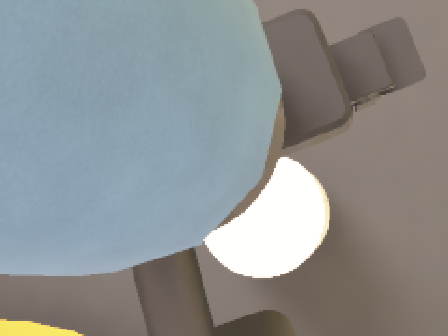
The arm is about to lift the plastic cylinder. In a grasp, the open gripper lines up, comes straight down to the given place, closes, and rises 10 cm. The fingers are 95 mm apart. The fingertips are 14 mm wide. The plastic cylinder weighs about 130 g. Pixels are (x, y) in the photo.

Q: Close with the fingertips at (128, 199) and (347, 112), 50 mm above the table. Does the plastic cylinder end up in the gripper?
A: No
